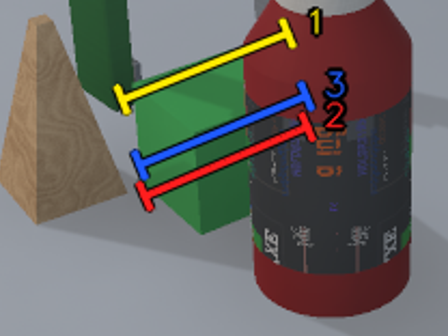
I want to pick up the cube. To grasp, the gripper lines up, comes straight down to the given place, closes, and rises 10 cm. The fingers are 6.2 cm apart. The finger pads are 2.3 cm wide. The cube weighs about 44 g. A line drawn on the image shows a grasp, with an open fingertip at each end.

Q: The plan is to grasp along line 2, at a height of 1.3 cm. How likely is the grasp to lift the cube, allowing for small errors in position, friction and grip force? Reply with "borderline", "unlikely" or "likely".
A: likely
